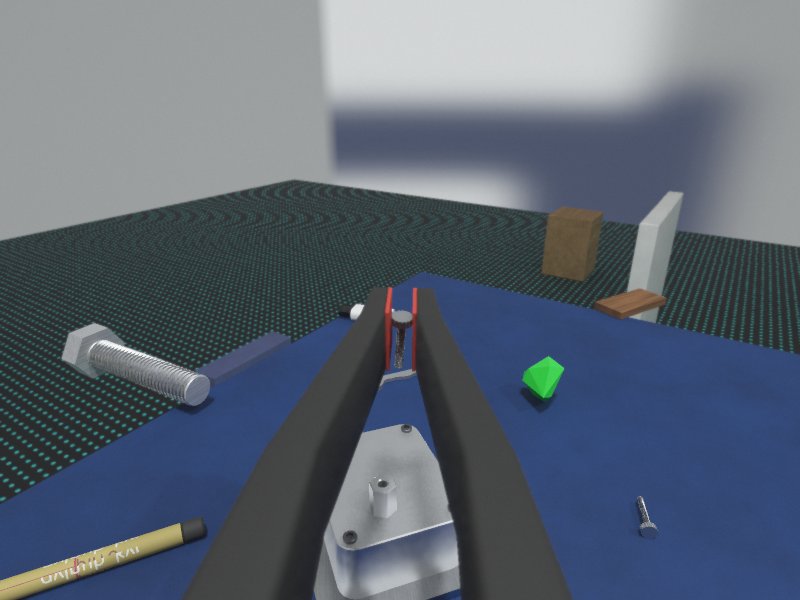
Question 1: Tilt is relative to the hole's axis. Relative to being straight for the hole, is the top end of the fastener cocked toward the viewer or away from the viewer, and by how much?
Toward the viewer, 8°
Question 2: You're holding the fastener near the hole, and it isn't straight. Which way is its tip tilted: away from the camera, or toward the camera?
away
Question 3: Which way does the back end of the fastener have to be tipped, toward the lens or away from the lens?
Away from the lens
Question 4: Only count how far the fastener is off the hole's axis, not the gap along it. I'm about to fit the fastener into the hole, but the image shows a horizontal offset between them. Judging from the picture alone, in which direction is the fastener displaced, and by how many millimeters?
Right, 6 mm.
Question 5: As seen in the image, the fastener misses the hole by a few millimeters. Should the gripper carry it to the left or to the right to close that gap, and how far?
To the left, 6 mm
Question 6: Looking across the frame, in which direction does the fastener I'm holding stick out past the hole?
To the right.
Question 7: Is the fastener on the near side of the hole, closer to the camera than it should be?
Yes
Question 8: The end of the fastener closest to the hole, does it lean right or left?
It leans left.
